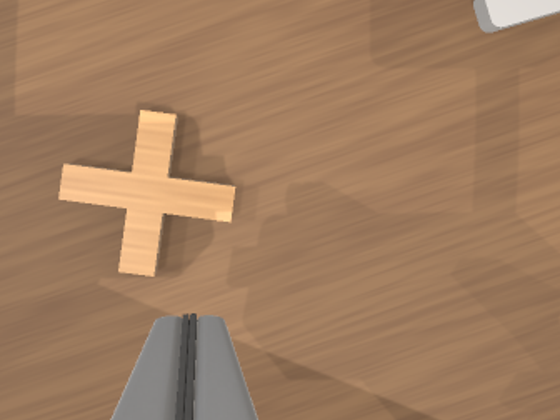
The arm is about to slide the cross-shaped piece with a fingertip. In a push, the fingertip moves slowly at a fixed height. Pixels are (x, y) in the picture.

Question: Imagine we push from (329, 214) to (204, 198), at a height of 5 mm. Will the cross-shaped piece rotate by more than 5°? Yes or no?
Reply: No
